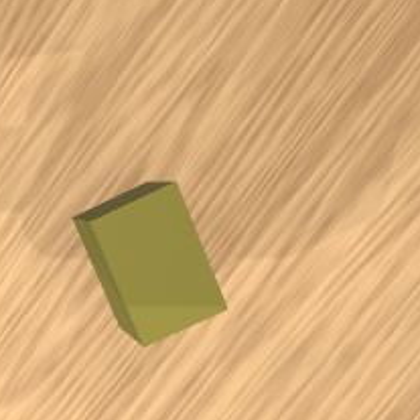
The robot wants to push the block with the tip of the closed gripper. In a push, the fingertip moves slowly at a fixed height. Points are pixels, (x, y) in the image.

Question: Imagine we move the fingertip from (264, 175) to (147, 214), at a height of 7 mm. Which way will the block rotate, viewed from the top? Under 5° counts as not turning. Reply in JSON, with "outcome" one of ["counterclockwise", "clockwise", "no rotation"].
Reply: {"outcome": "counterclockwise"}
